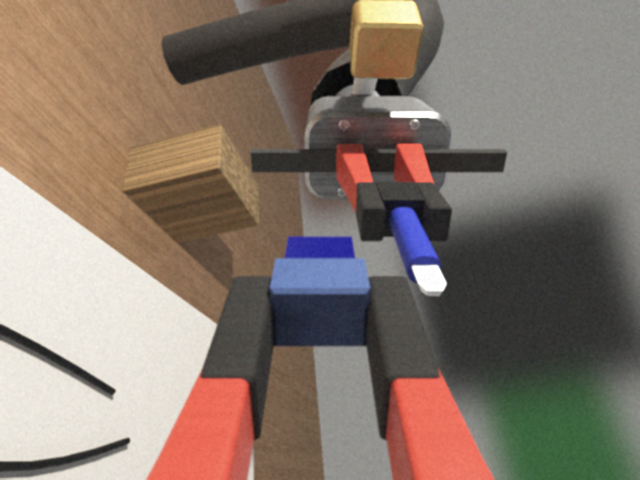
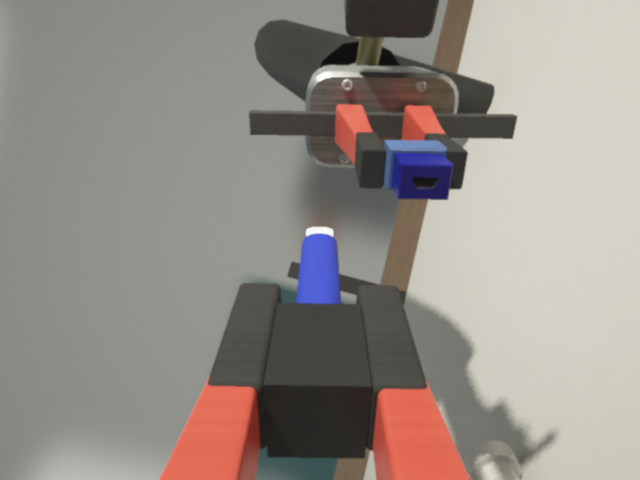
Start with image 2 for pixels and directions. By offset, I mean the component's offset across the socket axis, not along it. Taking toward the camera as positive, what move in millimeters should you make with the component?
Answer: 3.0 mm

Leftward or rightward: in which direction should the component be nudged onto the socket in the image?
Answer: Rightward

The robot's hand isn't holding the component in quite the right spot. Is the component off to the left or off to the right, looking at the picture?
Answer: It's off to the left.

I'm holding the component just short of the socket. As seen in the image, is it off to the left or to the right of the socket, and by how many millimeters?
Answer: To the left, 31.4 mm
